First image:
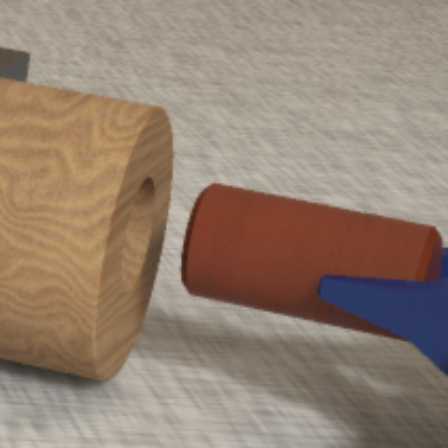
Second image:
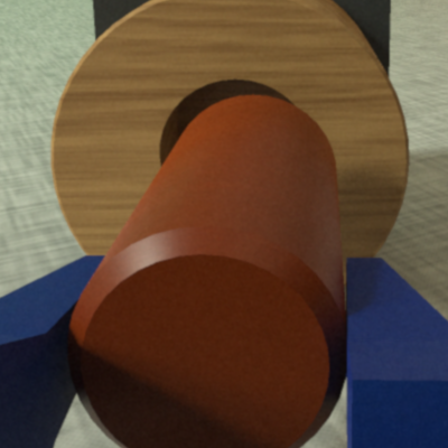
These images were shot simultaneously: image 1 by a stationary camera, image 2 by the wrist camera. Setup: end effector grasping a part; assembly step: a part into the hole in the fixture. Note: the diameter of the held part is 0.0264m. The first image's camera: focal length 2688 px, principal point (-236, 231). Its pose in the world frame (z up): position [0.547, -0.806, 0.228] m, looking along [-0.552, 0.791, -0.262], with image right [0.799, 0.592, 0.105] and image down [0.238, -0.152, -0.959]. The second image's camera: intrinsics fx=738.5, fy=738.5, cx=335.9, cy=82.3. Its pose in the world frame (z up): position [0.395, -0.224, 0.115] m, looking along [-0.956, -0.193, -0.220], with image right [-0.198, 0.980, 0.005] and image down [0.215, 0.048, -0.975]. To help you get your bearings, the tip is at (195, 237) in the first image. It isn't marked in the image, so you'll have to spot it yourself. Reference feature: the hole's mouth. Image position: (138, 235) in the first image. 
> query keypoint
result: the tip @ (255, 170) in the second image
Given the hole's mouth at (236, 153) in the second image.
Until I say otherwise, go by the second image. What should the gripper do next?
Tilt the part's back end 2 degrees right, pivoting on its tip. Move the part 3.7 mm left and 1.9 mm away from the camera. Then guide it straight in.
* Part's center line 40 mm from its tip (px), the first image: (368, 273)
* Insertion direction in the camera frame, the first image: [-0.92, -0.19, 0.33]
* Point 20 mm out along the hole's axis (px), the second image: (227, 194)
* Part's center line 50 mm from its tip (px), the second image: (211, 344)
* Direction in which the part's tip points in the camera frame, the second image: [-0.02, -0.22, 0.98]
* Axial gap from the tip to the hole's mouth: 12.4 mm
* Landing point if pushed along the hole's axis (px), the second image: (258, 147)
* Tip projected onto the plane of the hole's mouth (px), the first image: (143, 227)
